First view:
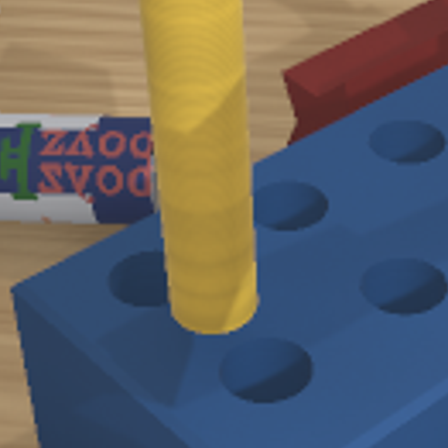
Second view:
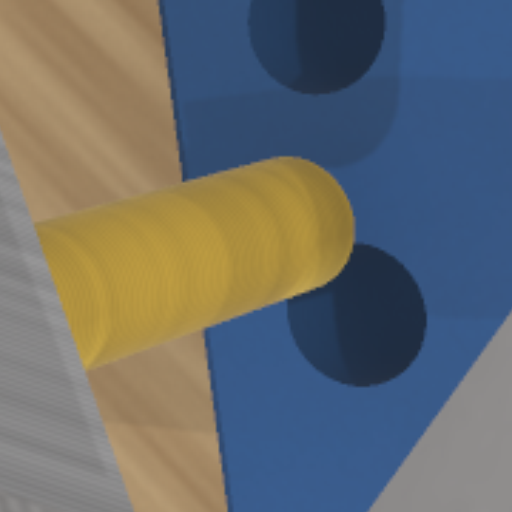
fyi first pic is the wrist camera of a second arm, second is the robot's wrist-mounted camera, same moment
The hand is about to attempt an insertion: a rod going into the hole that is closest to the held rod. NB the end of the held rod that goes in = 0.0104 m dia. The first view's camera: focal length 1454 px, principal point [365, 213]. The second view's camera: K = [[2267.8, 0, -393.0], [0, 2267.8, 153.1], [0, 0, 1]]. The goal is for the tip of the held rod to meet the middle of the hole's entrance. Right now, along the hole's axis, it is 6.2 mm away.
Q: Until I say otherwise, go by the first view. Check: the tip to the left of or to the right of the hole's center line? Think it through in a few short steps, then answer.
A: Tip at [214, 303], hole at [266, 369]
Gap along the axis ≈ 6.2 mm
Pushed straight in, it lands at [217, 341]
Its miss has a component of 47.6 px left
Scale that way ≈ 8.28 px/mm
Offset = 47.6 / 8.28 = 5.7 mm
=> left
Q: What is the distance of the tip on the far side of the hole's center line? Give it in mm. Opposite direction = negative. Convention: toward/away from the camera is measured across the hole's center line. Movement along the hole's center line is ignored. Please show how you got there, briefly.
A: The first view: tip at [214, 303], hole at [266, 369]
The second view: tip at [290, 224], hole at [355, 314]
Let g be the gap along the axis, d the offset away from the first view's camera, and s the offset to the right in the first view
s ≈ -5.7 mm
In the first view it looks 8.2 mm out along the axis: 0.73 g + 0.68 d + 0.02 s = 8.2
In the second view it looks 2.2 mm out along the axis: 0.44 g - 0.69 d - 0.58 s = 2.2
Solving: g = 6.2 mm, d = 5.6 mm
=> 5.6
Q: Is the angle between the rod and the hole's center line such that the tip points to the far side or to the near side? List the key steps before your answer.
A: Tip at [214, 303]
30 mm back along its center line: [198, 98]
If it were straight, that would be at [198, 89]
The difference has a component of 8.9 px to the near side
At about 5.07 px/mm, that's 8.9 / 5.07 = 1.8 mm
Its rear end leans asin(1.8 / 30) = 3° that way, so its tip points to the far side
=> far side
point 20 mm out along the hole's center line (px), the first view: [260, 237]
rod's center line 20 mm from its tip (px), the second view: [152, 267]
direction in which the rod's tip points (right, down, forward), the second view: [0.70, -0.13, 0.71]
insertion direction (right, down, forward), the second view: [0.67, -0.08, 0.73]
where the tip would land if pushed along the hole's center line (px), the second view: [326, 215]
